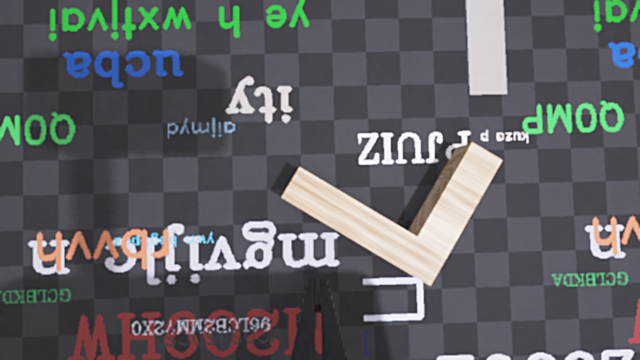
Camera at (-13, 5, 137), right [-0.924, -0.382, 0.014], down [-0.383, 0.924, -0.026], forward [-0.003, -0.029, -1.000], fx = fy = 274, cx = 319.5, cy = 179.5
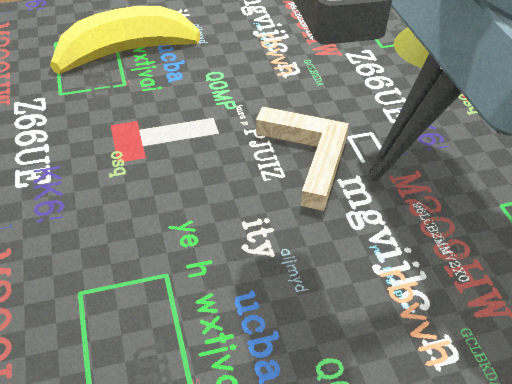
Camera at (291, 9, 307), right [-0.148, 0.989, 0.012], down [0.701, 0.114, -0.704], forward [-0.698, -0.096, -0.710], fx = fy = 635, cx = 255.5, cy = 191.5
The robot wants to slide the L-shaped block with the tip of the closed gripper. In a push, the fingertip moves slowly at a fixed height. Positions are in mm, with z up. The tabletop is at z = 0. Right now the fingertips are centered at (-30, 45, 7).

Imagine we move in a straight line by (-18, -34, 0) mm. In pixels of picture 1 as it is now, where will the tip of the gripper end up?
(380, 228)

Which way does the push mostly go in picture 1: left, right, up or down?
right

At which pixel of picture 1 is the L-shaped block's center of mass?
(397, 213)

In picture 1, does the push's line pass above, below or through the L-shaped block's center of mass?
Through it

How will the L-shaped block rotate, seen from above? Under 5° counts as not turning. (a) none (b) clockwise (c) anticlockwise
a
